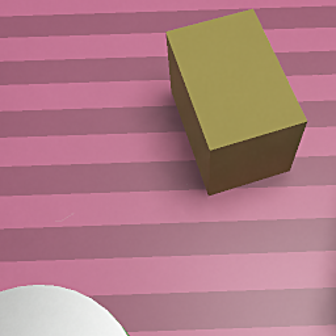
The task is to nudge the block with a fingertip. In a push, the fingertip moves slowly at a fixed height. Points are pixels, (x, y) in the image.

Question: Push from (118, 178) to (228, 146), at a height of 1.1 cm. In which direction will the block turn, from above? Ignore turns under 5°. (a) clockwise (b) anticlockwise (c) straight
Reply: b
